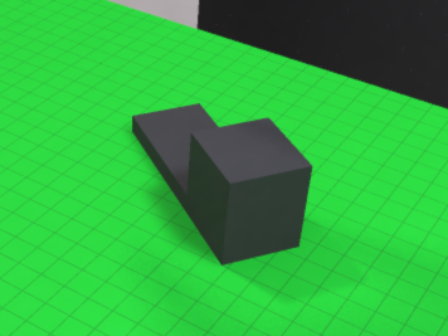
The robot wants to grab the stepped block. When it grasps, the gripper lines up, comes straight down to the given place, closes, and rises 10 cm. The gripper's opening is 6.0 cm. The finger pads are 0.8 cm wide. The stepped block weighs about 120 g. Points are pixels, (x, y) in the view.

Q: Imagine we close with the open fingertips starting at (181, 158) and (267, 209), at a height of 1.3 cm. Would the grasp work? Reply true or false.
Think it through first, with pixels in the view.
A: Way in: a finger hits the stepped block at (277, 155).
Answer: false
